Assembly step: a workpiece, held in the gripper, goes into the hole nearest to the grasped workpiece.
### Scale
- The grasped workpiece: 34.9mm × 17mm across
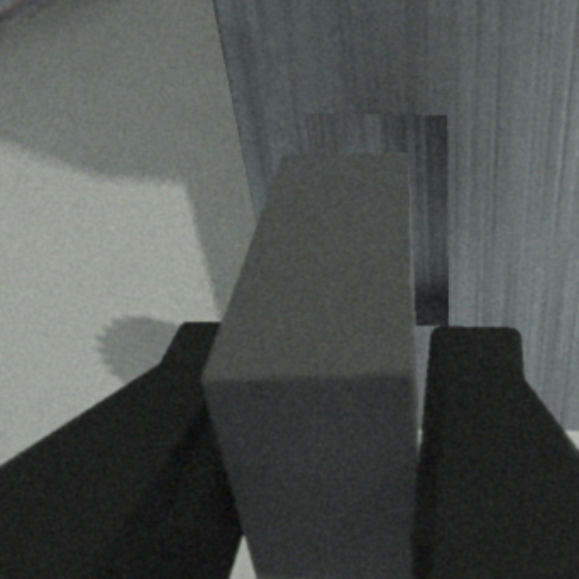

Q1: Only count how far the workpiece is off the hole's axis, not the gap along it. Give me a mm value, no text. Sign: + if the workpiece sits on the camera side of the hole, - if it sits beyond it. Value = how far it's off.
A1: 3.6
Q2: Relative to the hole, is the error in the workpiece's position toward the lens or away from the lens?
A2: Toward the lens
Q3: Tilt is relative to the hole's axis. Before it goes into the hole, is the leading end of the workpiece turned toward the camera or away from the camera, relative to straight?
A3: away
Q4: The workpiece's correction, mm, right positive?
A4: 3.1 mm
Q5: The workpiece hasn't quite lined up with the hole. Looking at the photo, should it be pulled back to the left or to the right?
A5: It should be pulled back to the right.
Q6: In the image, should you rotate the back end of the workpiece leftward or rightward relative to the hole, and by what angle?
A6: Leftward, 3°
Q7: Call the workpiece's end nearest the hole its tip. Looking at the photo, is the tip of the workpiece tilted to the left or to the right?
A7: To the left.
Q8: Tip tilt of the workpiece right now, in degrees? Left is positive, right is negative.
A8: +3°
